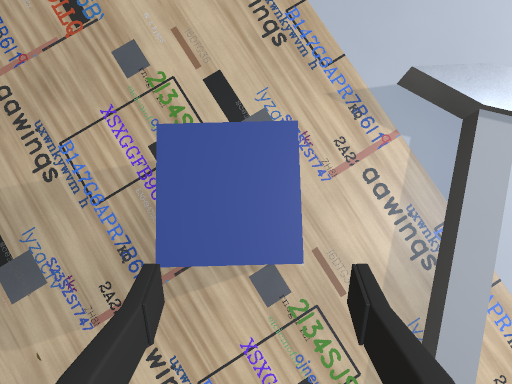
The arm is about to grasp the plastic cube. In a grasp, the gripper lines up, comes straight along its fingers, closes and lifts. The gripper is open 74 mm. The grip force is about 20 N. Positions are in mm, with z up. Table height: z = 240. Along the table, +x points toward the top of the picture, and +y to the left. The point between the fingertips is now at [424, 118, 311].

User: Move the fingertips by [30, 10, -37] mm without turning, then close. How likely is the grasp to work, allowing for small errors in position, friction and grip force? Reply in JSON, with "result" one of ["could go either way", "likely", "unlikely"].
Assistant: {"result": "likely"}
